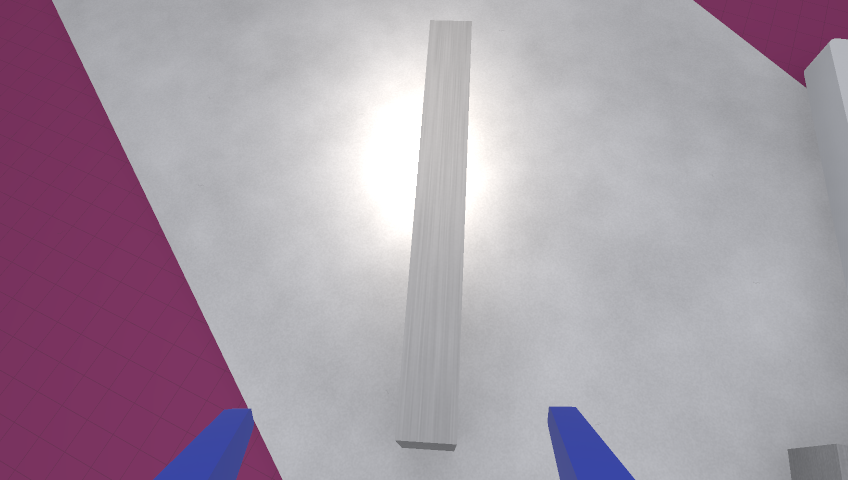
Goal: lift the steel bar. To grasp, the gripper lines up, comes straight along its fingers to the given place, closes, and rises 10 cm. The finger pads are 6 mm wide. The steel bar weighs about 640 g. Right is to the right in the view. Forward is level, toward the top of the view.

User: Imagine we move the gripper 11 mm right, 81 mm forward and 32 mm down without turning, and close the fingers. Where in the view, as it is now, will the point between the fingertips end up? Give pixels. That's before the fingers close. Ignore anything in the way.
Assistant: (436, 206)

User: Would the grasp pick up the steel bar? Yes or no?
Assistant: Yes
